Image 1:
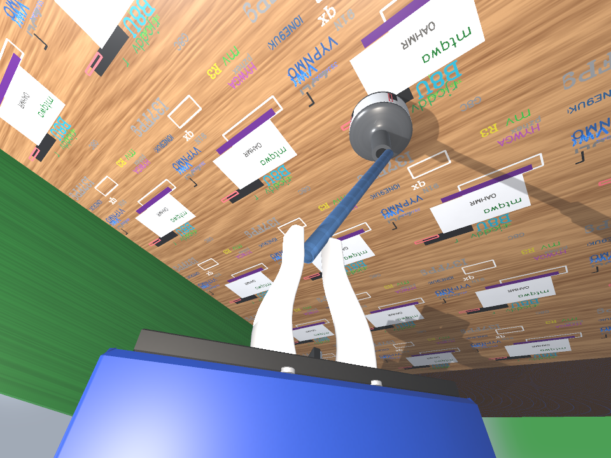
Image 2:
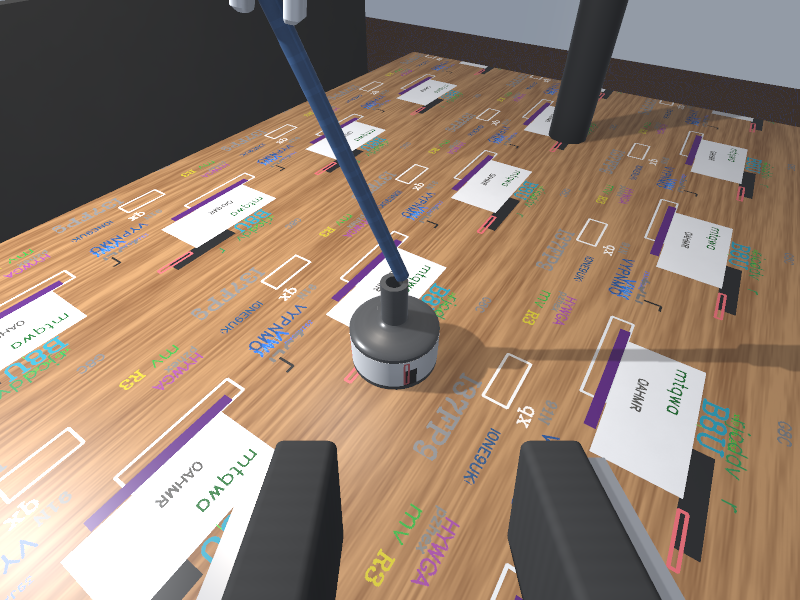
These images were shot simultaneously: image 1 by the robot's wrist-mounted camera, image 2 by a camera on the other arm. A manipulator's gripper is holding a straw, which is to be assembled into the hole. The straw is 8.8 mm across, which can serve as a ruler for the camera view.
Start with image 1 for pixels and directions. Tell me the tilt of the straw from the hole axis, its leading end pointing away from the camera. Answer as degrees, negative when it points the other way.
14
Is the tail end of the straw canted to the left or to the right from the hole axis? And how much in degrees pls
15 deg left
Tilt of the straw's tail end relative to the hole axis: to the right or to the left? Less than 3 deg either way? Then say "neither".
left
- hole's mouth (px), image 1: (381, 153)
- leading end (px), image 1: (388, 154)
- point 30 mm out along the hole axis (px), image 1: (383, 171)
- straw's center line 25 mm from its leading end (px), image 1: (381, 162)
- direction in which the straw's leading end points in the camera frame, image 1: [0.46, -0.49, 0.74]
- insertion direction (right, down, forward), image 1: [0.15, -0.68, 0.71]
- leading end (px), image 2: (402, 276)
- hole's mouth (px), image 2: (394, 281)
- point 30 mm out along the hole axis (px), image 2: (394, 243)
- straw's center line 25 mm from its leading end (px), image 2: (387, 245)
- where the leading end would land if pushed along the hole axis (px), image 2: (402, 278)
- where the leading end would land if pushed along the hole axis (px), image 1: (388, 153)
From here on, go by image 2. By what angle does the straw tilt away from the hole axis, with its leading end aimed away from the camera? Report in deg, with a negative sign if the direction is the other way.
-2
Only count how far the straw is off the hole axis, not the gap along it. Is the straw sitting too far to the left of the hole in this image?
No
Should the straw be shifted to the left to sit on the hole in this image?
Yes
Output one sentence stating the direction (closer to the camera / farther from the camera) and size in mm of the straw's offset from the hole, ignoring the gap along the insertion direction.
The straw is 3.0 mm farther from the camera.
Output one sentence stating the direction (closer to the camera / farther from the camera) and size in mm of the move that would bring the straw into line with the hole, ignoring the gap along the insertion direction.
Move it 3.0 mm closer to the camera.
